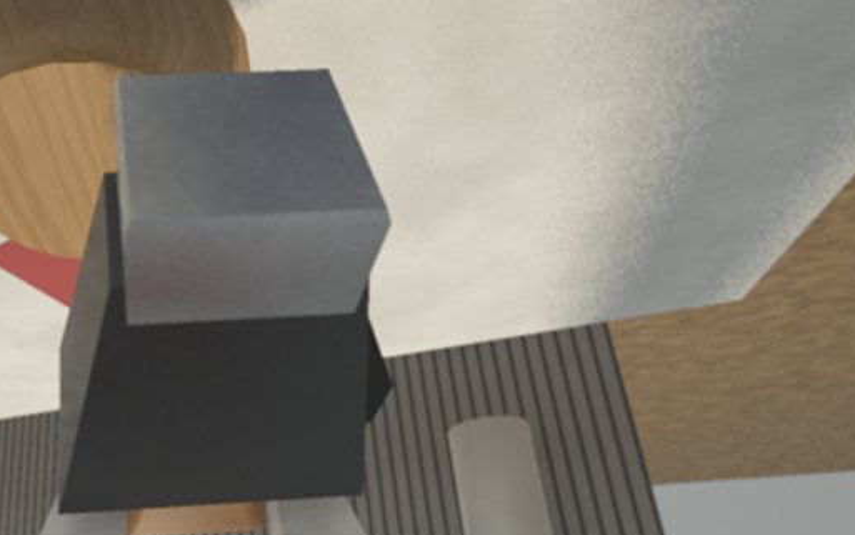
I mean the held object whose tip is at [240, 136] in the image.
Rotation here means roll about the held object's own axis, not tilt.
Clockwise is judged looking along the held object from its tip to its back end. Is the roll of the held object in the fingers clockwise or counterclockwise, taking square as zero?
counterclockwise
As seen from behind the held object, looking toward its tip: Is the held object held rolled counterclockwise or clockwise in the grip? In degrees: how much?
clockwise, 3.9 degrees
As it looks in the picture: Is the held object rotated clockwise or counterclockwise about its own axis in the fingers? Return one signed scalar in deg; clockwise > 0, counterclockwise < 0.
-3.9
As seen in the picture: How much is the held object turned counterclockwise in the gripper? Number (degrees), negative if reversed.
3.9
